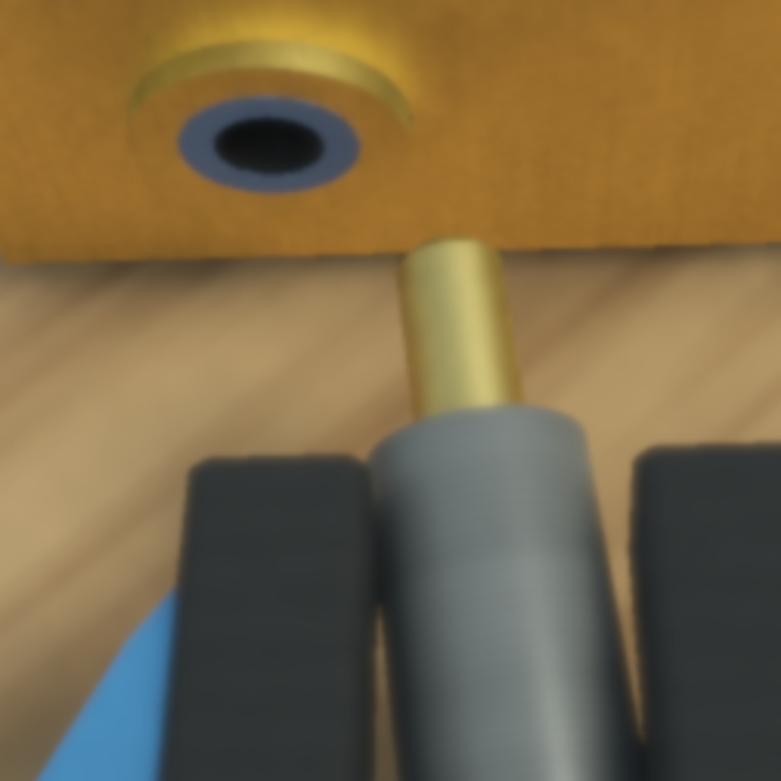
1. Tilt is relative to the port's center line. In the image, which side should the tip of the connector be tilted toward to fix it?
Right

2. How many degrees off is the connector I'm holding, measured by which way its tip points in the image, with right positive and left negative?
-7°

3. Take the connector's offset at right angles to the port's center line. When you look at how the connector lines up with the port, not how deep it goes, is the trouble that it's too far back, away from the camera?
No

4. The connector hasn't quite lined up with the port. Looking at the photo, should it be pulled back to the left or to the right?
It should be pulled back to the left.
